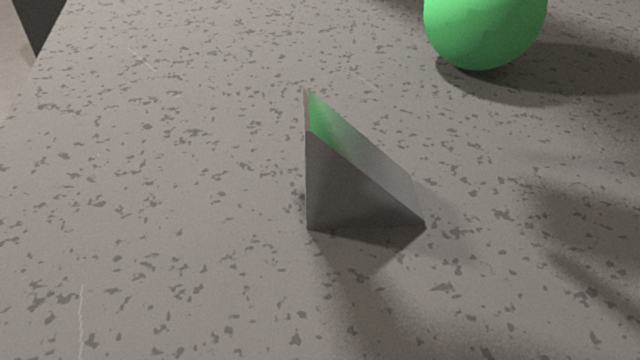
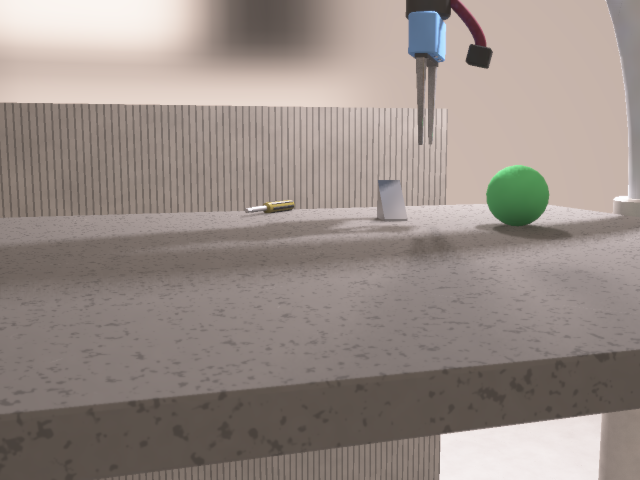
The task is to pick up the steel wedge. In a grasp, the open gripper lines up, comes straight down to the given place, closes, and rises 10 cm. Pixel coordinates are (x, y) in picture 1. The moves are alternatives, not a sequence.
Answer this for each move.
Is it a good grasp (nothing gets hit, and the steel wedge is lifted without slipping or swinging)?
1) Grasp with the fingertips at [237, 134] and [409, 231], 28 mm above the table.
No.
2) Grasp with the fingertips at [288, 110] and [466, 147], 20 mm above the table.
No.
